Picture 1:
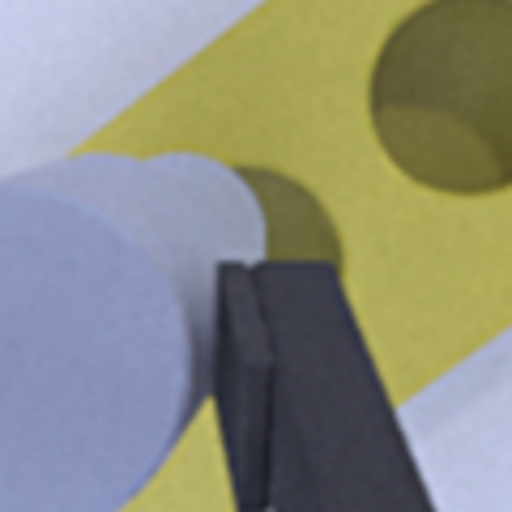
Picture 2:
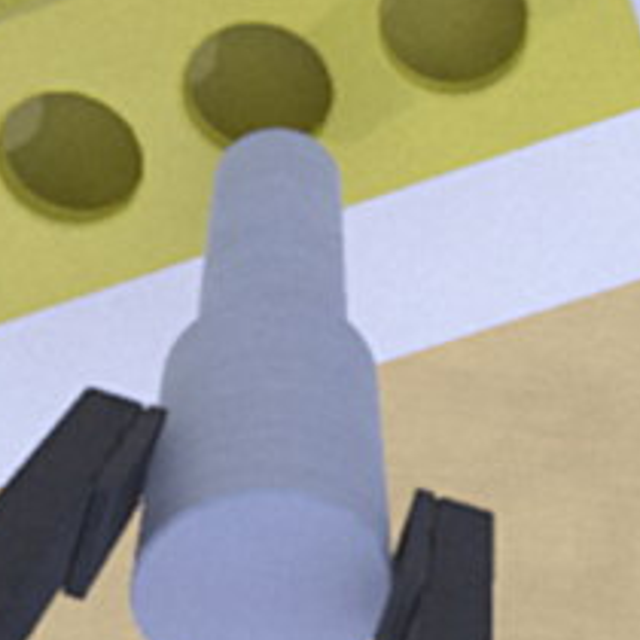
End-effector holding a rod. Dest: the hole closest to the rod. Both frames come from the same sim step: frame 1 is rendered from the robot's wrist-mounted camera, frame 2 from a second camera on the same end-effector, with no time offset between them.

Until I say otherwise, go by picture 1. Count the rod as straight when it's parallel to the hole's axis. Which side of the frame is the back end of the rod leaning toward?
Left

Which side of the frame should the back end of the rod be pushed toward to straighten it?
Right

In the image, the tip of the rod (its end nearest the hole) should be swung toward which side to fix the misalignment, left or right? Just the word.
left

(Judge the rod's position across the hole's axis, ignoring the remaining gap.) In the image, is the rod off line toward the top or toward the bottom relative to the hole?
Toward the top

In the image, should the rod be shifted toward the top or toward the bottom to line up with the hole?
Toward the bottom

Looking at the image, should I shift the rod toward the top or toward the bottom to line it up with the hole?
Shift it toward the bottom of the image.

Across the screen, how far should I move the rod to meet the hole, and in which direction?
7.1 mm to the right

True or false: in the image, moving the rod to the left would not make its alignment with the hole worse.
False

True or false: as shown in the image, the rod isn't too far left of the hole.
False
